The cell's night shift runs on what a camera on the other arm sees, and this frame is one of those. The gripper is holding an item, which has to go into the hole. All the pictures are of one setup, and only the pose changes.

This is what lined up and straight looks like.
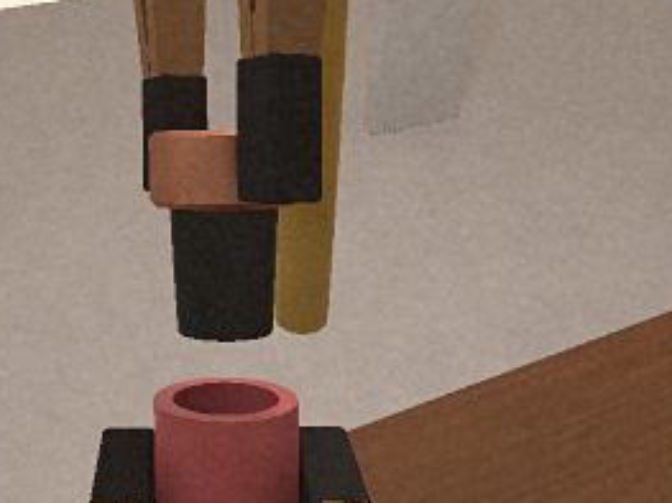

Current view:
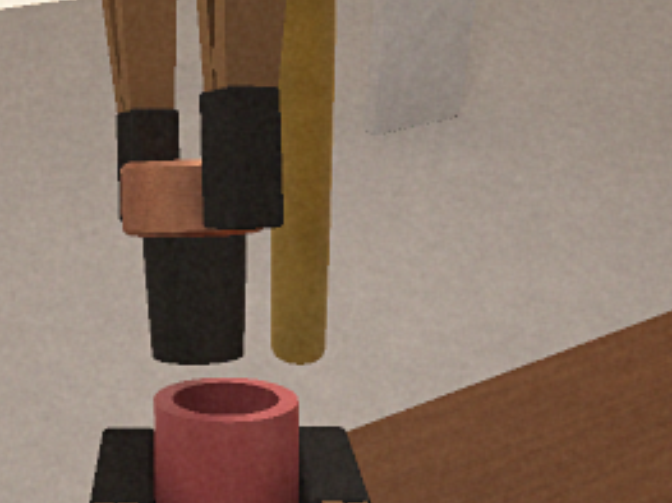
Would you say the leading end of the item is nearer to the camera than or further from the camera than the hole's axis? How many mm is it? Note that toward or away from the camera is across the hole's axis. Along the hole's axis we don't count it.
further, 3.7 mm
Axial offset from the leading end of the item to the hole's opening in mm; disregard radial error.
6.7 mm

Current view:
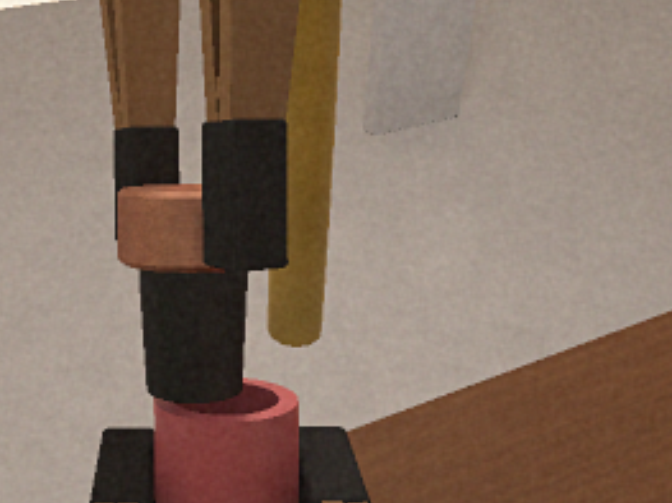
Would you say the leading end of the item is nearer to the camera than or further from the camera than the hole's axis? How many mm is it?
nearer, 2.2 mm
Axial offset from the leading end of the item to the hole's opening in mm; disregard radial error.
2.3 mm

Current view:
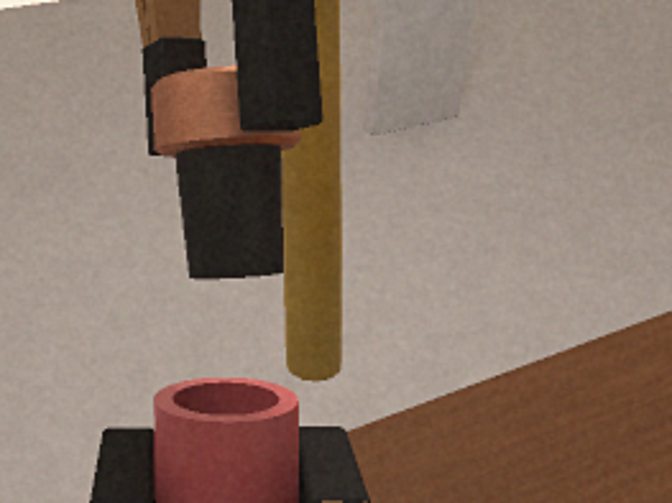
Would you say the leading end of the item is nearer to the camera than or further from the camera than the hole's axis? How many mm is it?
further, 1.2 mm
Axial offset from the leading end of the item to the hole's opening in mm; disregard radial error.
21.4 mm

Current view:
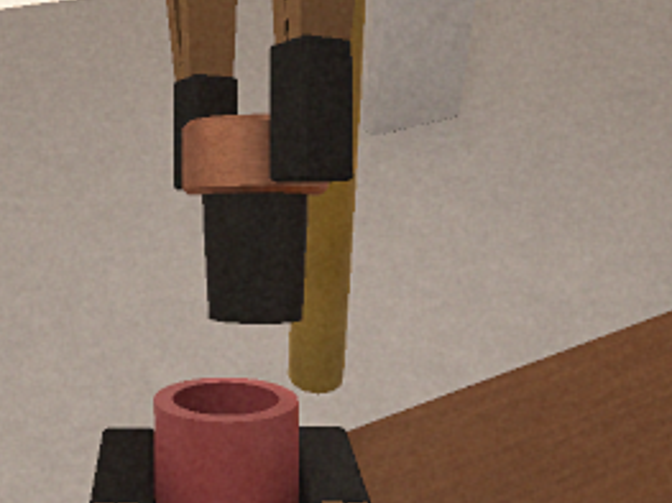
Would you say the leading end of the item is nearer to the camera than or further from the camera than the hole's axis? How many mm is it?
further, 2.4 mm
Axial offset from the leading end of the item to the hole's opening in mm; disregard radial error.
13.5 mm

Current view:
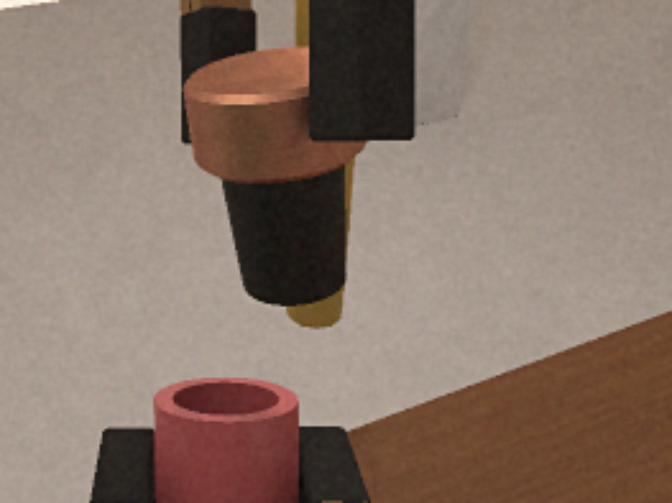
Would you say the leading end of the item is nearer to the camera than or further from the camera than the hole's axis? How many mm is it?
nearer, 9.9 mm
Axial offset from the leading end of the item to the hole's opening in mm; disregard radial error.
22.7 mm

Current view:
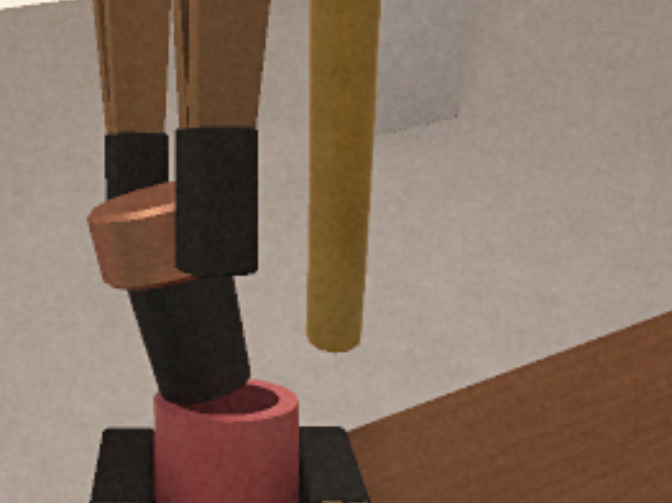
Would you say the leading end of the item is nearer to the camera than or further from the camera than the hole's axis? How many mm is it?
further, 1.7 mm
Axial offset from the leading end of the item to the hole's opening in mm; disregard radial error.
2.2 mm

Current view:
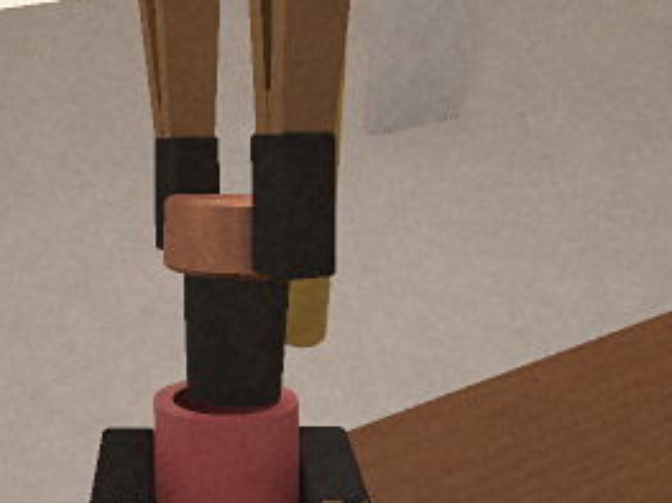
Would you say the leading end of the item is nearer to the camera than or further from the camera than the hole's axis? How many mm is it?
further, 1.5 mm
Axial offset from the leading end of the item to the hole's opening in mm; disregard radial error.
0.4 mm
